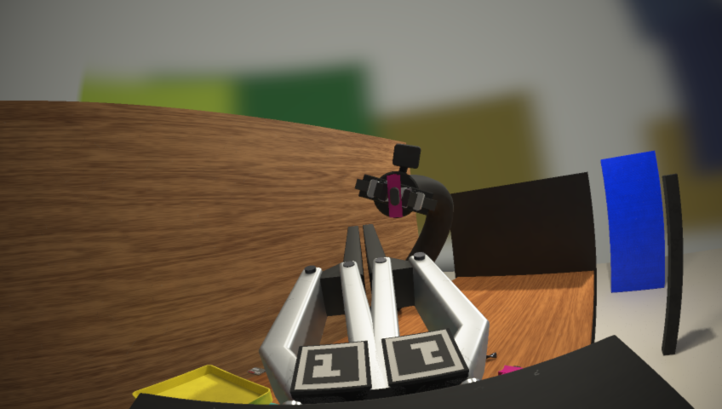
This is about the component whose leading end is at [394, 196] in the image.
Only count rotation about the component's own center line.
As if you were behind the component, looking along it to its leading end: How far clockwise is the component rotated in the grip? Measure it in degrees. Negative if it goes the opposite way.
19
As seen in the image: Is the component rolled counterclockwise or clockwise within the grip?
Counterclockwise
